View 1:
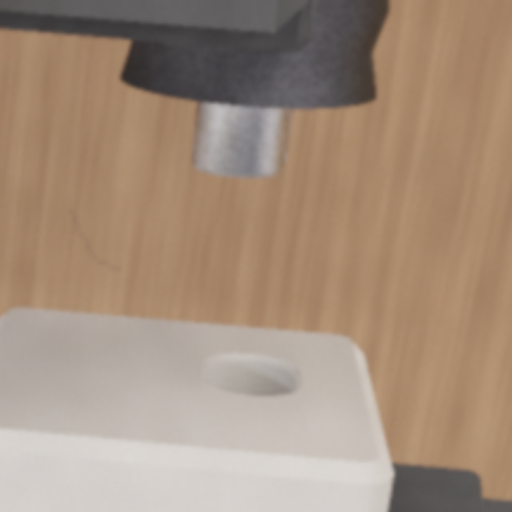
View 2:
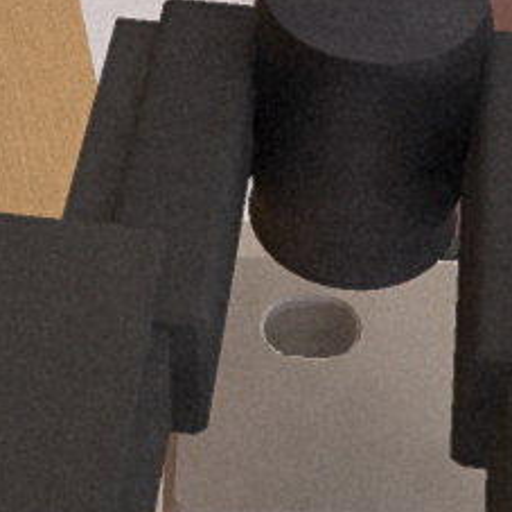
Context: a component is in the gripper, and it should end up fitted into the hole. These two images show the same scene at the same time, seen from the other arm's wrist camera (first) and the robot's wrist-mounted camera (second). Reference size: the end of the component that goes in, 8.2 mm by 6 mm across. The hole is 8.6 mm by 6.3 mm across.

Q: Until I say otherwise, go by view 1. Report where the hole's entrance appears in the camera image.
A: [251, 374]
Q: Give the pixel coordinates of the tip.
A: [238, 165]
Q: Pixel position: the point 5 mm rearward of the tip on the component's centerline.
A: [247, 86]
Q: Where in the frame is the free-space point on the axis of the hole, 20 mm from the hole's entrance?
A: [287, 81]
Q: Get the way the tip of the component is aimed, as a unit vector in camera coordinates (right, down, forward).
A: [-0.05, 0.90, 0.43]
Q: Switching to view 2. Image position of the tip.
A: [348, 247]
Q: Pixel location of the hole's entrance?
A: [310, 326]
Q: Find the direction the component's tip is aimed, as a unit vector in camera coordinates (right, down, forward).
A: [-0.02, 0.67, 0.74]
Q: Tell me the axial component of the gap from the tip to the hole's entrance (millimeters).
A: 14.9 mm
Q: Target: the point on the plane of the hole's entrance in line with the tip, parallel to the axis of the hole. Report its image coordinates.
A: [337, 350]
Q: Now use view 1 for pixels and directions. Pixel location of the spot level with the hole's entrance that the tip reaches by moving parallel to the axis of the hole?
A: [213, 381]
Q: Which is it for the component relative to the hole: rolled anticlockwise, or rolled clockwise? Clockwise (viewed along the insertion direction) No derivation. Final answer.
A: clockwise
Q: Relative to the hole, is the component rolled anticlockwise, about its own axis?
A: no
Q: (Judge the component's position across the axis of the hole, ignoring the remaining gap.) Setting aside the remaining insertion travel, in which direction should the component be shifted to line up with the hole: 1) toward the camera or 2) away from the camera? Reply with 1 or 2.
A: 2
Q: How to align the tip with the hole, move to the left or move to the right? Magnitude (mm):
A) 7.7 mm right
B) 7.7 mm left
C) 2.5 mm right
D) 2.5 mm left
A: C
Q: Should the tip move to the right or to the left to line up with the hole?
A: right
